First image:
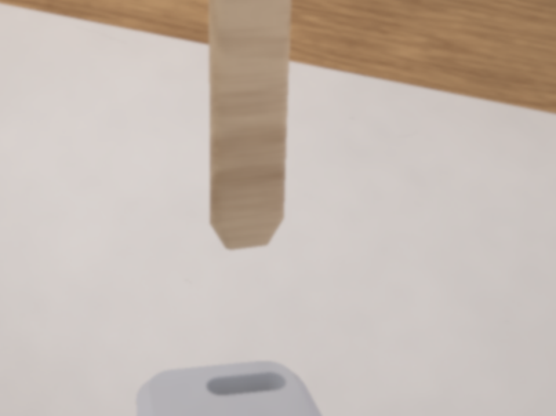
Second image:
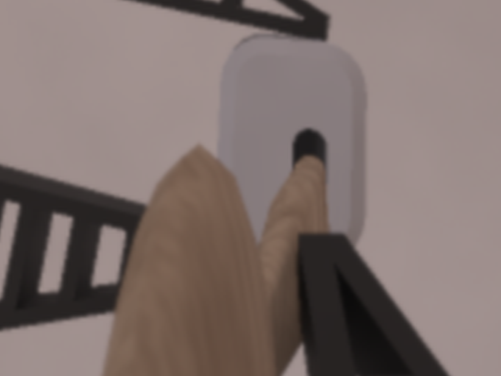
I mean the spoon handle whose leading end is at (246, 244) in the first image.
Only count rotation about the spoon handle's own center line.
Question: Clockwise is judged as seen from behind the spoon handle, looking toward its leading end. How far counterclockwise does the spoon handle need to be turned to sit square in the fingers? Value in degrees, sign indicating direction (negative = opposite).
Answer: 0

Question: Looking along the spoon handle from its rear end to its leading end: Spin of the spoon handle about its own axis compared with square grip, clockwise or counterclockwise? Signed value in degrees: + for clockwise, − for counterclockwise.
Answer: 0

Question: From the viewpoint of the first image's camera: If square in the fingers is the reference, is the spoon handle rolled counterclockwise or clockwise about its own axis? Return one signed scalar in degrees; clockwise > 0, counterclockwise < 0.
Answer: 0
